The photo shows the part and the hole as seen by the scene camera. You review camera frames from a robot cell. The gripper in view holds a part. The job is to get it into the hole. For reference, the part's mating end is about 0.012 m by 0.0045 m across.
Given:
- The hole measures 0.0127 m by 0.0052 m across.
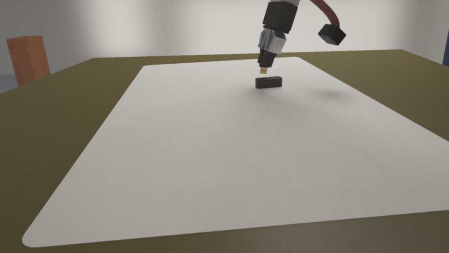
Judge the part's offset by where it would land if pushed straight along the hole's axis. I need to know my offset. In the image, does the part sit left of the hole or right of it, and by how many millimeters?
Left of it, 5 mm
